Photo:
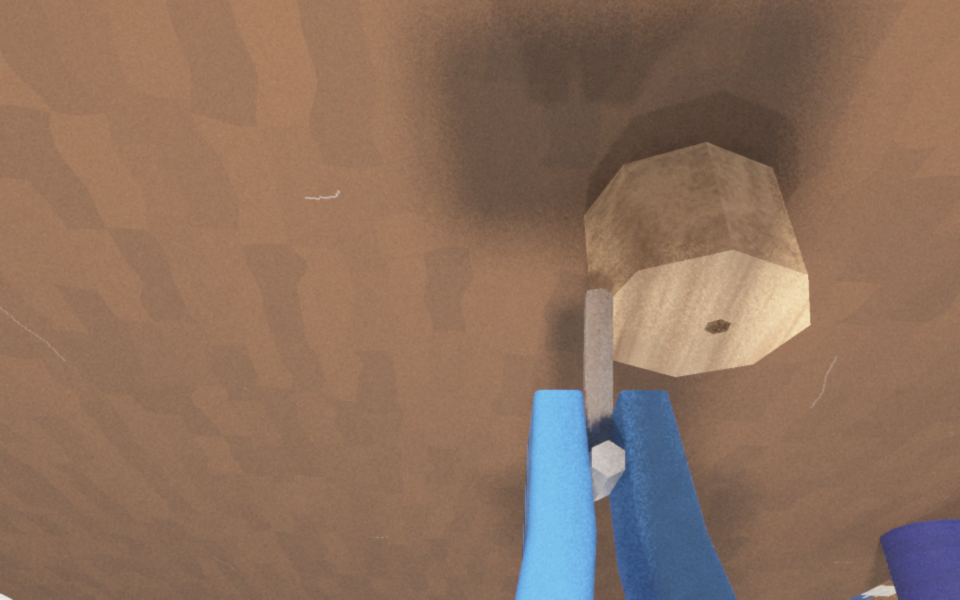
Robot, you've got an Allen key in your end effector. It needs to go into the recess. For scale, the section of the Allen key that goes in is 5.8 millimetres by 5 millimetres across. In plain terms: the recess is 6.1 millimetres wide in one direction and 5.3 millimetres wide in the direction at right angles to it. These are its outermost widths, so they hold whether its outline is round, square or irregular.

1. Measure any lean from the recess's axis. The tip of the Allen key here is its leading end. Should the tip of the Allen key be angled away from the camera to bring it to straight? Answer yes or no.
yes
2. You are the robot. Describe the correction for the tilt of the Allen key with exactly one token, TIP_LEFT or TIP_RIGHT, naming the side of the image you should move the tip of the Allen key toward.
TIP_LEFT
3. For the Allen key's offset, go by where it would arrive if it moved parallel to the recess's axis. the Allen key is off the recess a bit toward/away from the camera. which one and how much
toward, 29.7 mm
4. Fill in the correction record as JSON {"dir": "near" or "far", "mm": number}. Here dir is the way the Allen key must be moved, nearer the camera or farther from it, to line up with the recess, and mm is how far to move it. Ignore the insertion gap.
{"dir": "far", "mm": 29.7}
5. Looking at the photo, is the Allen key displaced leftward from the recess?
Yes
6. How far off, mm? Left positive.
22.6 mm
